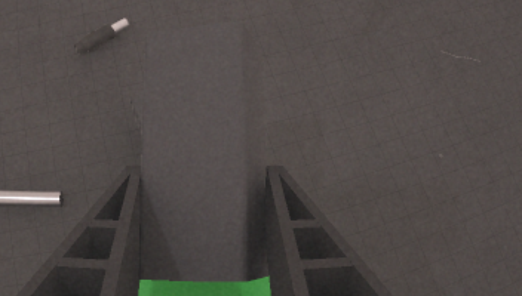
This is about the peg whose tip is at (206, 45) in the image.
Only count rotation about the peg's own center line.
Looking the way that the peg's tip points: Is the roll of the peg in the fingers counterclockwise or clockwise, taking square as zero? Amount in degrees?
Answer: Counterclockwise, 18.0°
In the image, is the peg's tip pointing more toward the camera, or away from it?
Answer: Away
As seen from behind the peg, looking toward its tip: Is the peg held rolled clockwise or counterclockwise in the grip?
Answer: Counterclockwise
